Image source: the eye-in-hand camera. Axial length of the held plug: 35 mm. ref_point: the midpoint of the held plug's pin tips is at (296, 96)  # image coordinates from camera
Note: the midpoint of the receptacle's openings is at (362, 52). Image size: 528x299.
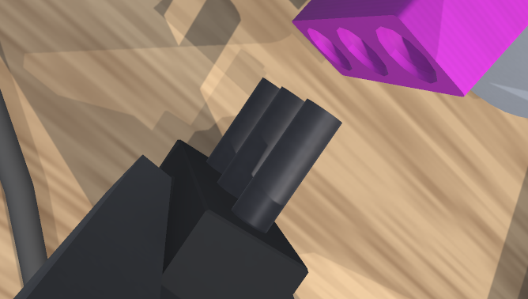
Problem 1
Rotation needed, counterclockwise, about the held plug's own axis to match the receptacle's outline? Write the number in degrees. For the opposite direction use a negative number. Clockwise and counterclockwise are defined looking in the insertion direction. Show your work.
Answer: Across its leading end, its midline runs from (283, 87) to (310, 106)
Matched to the receptacle, that would run from (283, 87) to (309, 106)
So it's rolled about 1° counterclockwise
Answer: -1
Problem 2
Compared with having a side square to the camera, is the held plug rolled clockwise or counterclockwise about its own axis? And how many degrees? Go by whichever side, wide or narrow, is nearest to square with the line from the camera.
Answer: 16° clockwise
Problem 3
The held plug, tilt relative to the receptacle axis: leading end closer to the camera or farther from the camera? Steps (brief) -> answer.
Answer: If it were straight, the held plug would be seen about 83° from end-on
It's seen about 88° from end-on
Its tail end leans 88 - 83 = 5° farther from the camera, so its leading end points closer to the camera
Answer: closer
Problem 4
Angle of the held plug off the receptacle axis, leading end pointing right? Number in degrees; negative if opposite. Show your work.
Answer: Leading end at (296, 96)
30 mm back along its center line: (167, 287)
If it were straight, that would be at (138, 272)
The difference has a component of 31.6 px right
At about 7.79 px/mm, that's 31.6 / 7.79 = 4.1 mm
Its tail end leans asin(4.1 / 30) = 8° that way, so its leading end points left
Answer: -8
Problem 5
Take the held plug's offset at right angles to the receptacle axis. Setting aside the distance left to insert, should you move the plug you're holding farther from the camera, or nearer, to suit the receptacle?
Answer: Nearer
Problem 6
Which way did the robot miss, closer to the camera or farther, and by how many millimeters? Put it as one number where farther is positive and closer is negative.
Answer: +2.8 mm
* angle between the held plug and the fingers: 77°
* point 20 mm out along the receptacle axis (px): (253, 172)
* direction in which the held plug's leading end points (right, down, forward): [0.57, -0.82, -0.08]
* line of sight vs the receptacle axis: 76°
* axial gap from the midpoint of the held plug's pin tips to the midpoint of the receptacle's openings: 9.2 mm
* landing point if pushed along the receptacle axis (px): (345, 43)
